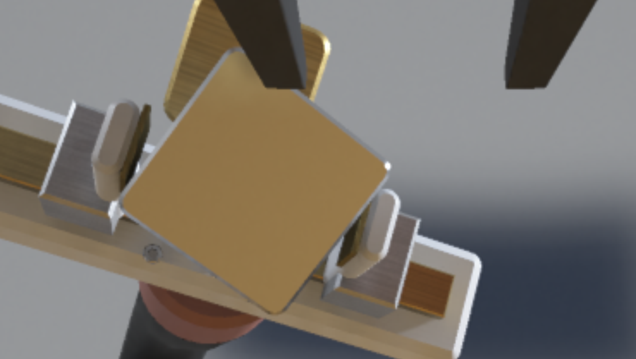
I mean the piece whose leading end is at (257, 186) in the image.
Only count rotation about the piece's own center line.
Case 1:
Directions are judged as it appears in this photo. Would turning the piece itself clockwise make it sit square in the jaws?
No
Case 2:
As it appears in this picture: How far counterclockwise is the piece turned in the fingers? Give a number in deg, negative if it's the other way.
-18
